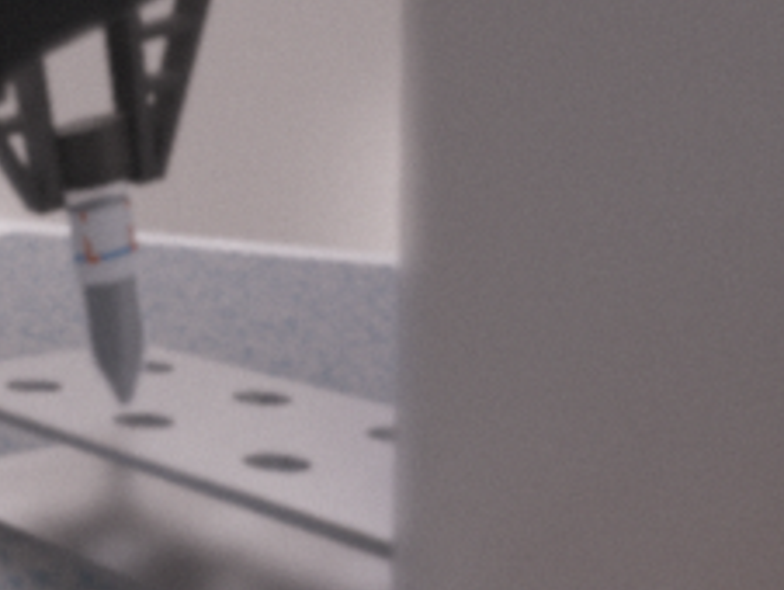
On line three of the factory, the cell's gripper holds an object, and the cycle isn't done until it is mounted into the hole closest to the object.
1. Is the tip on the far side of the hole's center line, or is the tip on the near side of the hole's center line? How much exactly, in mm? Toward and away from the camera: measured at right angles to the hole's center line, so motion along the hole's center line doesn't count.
Hard to tell from this view: somewhere between 11.0 mm to the near side and 0.0 mm. A closer look or another angle would help.

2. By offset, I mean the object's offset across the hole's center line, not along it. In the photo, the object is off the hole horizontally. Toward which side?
The left side

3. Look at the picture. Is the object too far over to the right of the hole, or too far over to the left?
left

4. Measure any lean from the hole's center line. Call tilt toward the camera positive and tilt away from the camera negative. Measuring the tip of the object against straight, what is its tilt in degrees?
-6°

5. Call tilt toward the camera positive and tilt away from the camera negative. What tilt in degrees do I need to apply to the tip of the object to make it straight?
+6°
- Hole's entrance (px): (143, 420)
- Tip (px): (126, 406)
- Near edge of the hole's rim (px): (142, 428)
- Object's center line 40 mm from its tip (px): (95, 181)
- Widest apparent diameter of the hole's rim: 63 px
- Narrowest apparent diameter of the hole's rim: 16 px
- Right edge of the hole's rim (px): (175, 422)
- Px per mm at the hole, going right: 5.6
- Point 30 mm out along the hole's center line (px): (161, 252)
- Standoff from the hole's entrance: 3.6 mm
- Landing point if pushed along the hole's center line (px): (124, 426)
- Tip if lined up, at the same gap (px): (145, 401)
